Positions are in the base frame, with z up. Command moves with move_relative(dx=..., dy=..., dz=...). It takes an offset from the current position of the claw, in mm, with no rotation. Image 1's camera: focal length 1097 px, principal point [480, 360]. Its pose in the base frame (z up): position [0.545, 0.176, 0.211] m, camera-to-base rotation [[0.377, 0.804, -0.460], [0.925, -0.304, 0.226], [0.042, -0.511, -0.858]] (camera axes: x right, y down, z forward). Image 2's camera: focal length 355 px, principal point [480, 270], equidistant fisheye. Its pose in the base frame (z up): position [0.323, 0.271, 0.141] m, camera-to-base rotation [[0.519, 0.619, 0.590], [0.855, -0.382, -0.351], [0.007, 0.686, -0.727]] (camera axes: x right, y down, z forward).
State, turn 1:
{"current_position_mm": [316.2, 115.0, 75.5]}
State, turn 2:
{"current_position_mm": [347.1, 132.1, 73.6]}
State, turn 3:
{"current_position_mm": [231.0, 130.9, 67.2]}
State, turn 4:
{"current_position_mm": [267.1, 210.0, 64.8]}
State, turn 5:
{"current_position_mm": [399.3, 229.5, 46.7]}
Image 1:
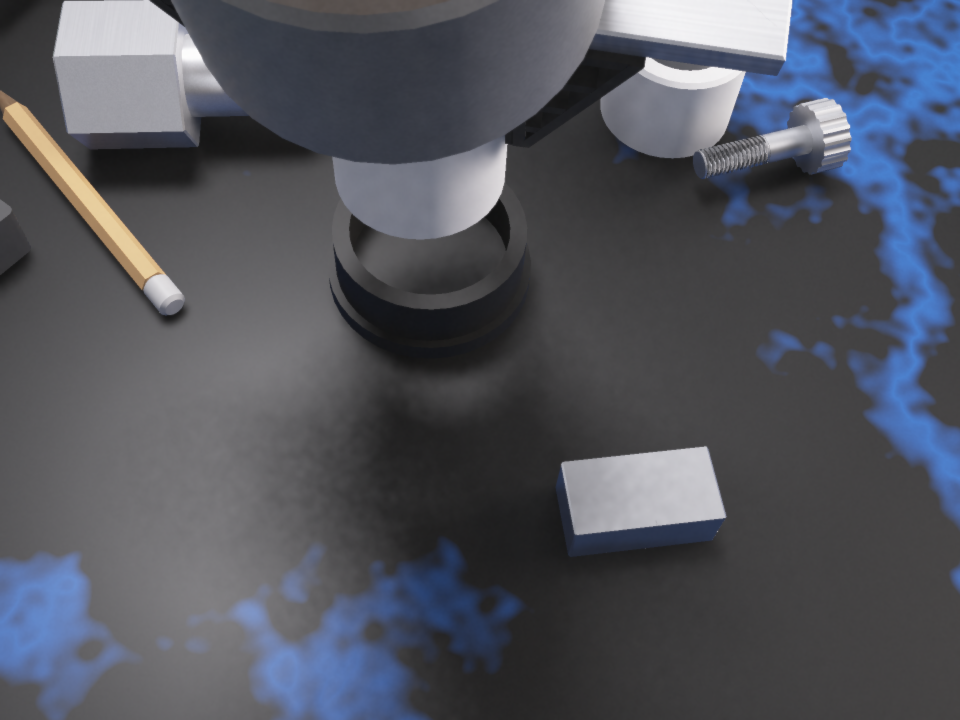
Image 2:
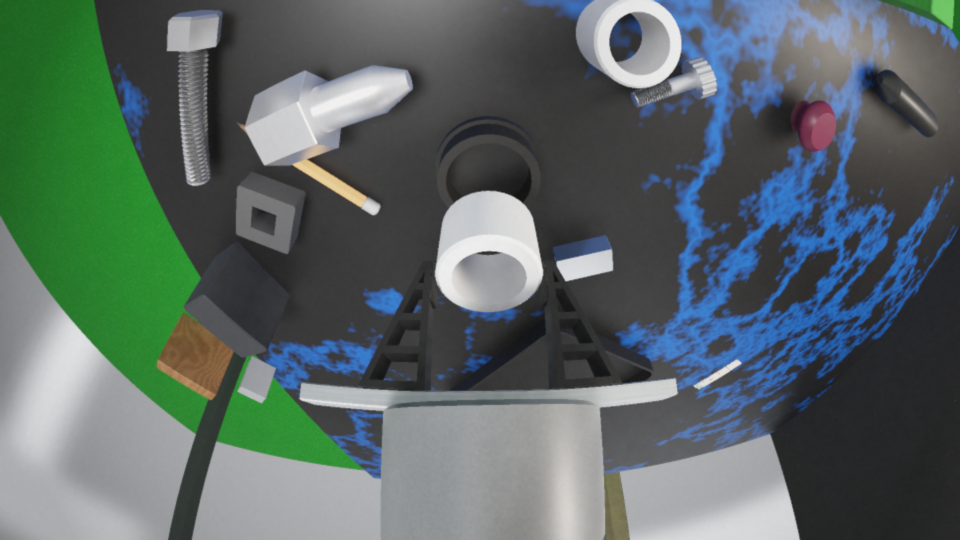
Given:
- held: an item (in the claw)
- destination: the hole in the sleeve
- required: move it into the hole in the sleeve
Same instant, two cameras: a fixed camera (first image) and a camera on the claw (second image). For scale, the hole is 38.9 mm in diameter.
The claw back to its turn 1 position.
move_relative(dx=-83.1, dy=-114.5, dz=28.8)
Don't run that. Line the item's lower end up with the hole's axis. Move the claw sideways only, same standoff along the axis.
move_relative(dx=-4.9, dy=4.2, dz=0.0)
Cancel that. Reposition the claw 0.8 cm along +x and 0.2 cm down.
move_relative(dx=8.0, dy=0.0, dz=-2.0)
